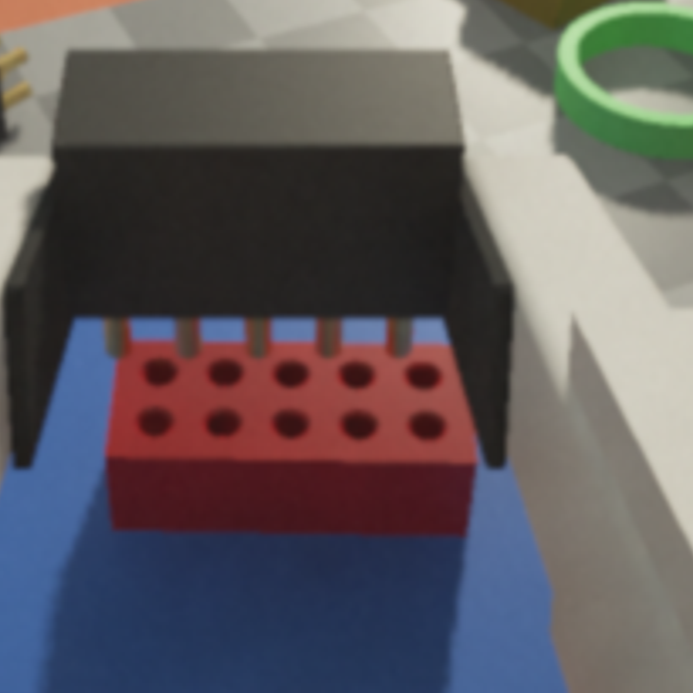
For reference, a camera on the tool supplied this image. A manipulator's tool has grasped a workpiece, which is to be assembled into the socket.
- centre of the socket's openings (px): (290, 398)
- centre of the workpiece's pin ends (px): (258, 324)
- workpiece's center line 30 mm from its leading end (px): (257, 119)
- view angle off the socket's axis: 42°
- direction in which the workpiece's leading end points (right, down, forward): [0.01, 0.76, 0.65]
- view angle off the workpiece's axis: 45°
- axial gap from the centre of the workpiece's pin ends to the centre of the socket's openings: 10 mm
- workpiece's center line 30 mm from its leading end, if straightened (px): (257, 119)
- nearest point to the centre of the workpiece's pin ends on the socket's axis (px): (291, 340)
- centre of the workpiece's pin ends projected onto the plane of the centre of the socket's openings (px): (258, 382)

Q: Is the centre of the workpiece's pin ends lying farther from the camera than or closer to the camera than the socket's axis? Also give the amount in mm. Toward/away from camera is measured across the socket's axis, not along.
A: farther, 3 mm

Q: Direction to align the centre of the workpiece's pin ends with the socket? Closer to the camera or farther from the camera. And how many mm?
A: closer, 3 mm

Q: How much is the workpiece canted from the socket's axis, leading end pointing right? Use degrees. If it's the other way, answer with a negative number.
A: 0

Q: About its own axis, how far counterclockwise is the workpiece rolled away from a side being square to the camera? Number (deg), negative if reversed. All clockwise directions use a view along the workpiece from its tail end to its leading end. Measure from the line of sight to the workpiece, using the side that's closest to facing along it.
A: 0

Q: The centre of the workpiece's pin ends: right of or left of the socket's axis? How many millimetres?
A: left, 4 mm
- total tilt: 0°
